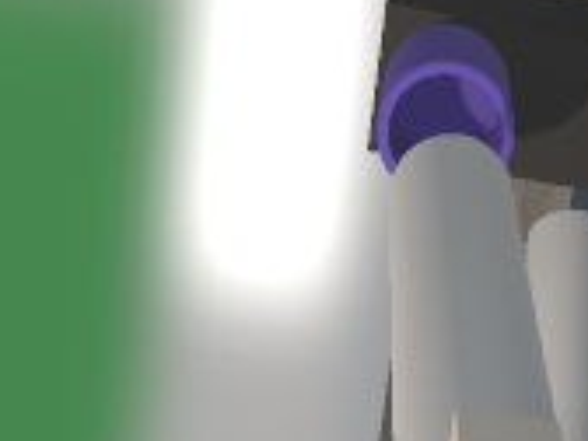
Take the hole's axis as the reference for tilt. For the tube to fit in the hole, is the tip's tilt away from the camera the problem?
No

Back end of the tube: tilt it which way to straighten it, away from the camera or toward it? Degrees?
Toward the camera, 5°

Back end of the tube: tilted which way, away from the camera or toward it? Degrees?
Away from the camera, 5°

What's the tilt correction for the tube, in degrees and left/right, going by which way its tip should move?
2° right
